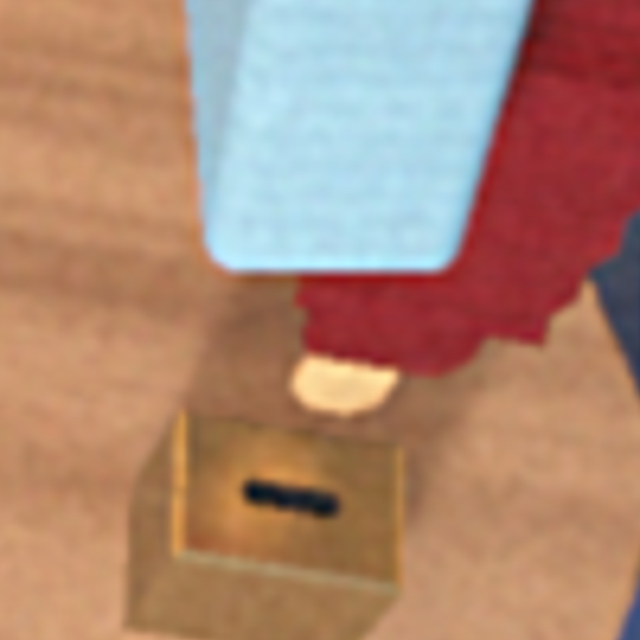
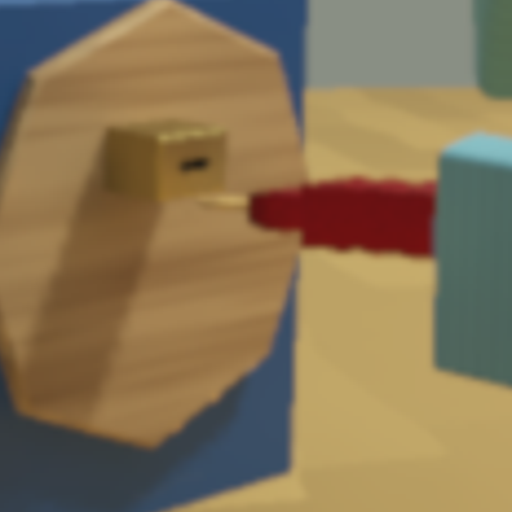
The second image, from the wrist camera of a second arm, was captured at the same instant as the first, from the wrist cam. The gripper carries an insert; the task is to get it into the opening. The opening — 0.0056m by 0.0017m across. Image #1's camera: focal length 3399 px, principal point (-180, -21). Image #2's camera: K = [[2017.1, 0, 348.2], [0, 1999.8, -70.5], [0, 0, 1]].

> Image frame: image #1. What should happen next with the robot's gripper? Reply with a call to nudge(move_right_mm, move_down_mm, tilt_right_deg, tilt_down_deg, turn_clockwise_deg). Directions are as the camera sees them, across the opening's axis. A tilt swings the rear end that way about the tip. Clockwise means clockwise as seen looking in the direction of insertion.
nudge(-1.5, 4.2, 5, -4, -2)
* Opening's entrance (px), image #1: (291, 498)
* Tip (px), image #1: (327, 404)
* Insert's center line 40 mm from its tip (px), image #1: (532, 77)
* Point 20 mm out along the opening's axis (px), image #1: (408, 335)
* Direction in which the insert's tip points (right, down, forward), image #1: [-0.09, 0.46, 0.88]
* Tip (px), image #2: (203, 201)
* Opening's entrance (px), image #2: (194, 164)
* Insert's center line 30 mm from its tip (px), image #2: (387, 216)
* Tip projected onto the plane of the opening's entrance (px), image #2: (187, 198)
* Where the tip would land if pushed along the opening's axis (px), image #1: (311, 428)
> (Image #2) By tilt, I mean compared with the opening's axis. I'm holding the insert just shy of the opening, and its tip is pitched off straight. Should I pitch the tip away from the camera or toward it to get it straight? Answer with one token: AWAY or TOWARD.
AWAY
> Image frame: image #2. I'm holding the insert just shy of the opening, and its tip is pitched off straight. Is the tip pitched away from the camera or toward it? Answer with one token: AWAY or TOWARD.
TOWARD
